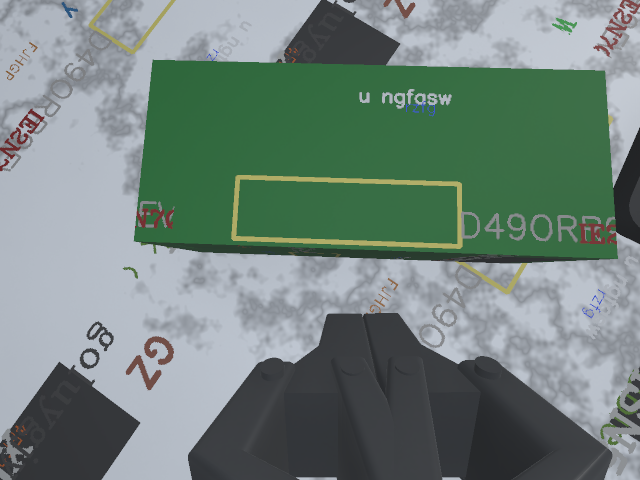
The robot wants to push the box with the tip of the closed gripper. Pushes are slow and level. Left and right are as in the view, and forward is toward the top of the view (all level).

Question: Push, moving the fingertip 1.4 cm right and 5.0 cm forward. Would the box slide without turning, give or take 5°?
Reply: No

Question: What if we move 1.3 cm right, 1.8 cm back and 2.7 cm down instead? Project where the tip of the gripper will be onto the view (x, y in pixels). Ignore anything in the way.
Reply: (389, 380)

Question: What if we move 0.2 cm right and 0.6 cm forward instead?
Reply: (367, 324)

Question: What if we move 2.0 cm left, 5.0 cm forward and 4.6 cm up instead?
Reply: (256, 63)

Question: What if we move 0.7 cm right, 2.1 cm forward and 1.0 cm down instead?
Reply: (378, 270)
